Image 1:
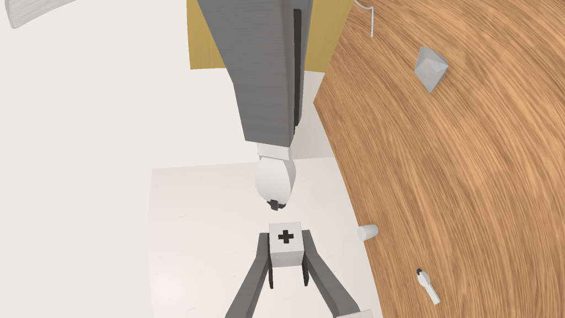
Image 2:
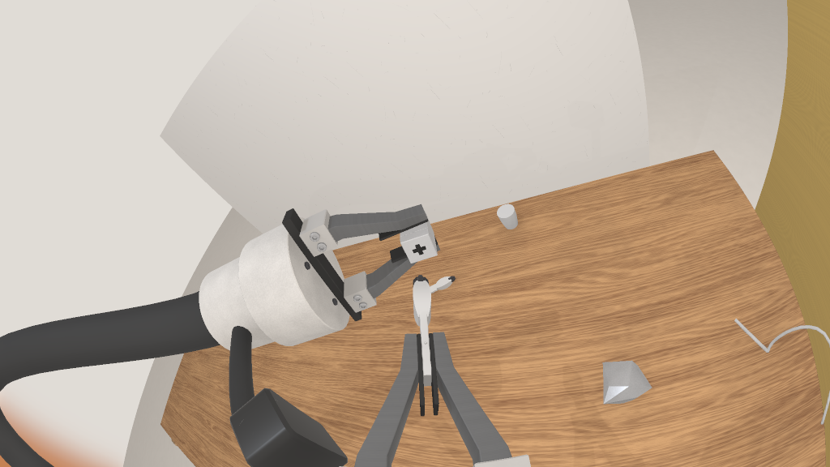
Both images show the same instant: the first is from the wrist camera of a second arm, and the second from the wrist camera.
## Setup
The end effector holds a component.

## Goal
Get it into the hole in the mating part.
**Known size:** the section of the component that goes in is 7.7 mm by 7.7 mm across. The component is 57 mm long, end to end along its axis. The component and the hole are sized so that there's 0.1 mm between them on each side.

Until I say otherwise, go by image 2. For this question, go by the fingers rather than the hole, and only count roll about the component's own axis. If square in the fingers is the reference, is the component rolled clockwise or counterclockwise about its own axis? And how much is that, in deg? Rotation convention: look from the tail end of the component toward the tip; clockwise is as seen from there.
0 degrees
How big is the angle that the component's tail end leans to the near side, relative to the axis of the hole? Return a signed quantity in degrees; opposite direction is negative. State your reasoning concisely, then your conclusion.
If it were straight, the component would be seen about 44° from end-on
It's seen about 44° from end-on
Its tail end leans 44 - 44 = 0°
Answer: 0
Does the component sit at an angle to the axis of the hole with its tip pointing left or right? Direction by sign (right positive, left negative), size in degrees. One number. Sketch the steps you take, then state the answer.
Tip at [420, 277]
50 mm back along its center line: [426, 364]
If it were straight, that would be at [427, 364]
The difference has a component of 1.0 px left
At about 2.57 px/mm, that's 1.0 / 2.57 = 0.4 mm
Its tail end leans asin(0.4 / 50) = 0° that way
Answer: 0
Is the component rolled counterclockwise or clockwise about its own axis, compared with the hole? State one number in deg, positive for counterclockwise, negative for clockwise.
-19
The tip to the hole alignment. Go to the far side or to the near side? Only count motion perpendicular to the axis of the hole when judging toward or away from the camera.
Far side
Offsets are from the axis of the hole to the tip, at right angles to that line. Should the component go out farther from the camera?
Yes
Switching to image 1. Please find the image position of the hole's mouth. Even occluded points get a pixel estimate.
[285, 236]
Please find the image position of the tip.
[277, 206]
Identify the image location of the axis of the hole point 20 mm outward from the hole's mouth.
[286, 216]
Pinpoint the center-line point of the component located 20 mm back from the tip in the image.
[275, 172]
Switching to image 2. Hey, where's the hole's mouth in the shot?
[419, 249]
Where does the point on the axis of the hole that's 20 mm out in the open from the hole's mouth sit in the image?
[421, 272]
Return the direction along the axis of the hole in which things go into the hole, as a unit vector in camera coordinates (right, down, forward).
[-0.04, -0.57, 0.82]
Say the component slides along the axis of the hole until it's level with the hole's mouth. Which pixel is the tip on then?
[417, 244]
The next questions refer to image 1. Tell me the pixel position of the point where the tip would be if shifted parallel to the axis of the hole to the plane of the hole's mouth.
[278, 236]
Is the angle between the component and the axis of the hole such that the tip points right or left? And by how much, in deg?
0 degrees
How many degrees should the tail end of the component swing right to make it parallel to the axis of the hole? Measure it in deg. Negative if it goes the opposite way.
0
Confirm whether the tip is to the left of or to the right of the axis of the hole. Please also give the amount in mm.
Left, 3.6 mm
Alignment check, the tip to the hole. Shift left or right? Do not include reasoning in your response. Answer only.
Right
